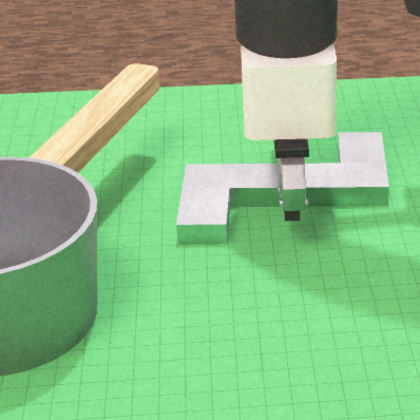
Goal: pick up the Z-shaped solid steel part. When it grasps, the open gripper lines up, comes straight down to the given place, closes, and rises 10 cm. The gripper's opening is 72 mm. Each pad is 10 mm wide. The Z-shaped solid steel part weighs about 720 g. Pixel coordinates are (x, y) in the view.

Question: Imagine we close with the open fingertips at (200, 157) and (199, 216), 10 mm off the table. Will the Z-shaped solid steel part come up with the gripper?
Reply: No
